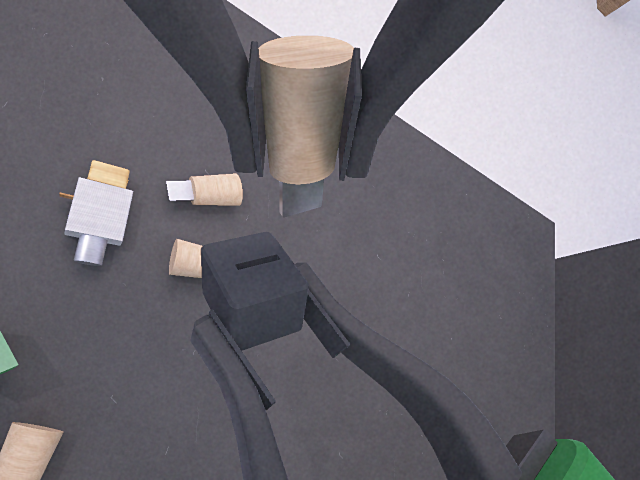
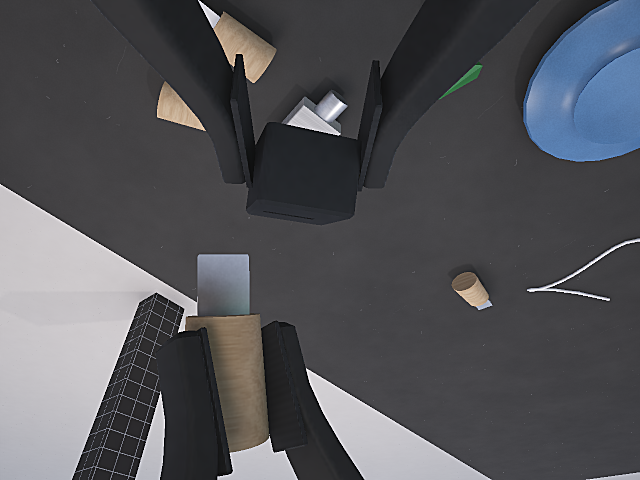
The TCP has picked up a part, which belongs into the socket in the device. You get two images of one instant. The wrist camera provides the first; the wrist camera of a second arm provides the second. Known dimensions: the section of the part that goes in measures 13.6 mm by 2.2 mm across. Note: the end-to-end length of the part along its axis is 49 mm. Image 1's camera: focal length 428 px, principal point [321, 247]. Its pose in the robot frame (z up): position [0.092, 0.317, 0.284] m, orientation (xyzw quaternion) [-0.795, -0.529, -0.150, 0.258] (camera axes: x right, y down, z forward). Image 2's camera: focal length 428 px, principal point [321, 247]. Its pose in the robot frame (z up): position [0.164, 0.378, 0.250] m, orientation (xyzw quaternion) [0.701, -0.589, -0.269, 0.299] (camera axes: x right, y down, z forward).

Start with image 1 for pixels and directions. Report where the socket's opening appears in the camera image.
[258, 261]
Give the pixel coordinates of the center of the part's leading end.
[300, 210]
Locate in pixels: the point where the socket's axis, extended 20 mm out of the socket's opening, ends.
[261, 207]
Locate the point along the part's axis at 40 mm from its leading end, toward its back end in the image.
[305, 87]
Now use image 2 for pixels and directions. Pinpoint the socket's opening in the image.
[289, 215]
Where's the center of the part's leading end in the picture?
[223, 254]
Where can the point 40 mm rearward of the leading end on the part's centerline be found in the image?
[224, 406]
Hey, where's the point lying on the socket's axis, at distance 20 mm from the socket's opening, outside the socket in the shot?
[279, 288]
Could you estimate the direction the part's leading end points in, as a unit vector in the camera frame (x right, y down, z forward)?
[-0.03, -1.00, 0.09]
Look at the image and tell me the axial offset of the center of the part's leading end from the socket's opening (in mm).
12.9 mm
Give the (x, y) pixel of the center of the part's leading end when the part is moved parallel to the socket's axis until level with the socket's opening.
[229, 208]
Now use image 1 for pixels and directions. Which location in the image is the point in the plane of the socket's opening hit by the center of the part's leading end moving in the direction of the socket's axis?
[296, 242]
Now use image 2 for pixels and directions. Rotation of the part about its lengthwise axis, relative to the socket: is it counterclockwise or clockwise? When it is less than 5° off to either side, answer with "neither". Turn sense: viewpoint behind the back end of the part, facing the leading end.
neither
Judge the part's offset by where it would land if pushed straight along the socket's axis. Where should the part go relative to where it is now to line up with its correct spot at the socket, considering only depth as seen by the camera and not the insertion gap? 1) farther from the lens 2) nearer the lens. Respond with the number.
2
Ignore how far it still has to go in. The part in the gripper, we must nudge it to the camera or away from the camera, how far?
To the camera, 2.6 mm.
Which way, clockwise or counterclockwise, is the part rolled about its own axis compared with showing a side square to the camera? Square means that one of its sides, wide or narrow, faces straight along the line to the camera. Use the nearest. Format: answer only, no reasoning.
clockwise
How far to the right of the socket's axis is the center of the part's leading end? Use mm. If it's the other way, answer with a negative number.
-16.1
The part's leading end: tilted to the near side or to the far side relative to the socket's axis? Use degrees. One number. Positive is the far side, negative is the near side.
4
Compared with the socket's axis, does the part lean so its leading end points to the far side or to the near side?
far side
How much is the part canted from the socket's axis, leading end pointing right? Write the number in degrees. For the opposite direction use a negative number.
-8
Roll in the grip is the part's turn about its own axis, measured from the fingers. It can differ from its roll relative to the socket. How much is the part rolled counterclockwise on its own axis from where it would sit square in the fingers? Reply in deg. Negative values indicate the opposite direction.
27
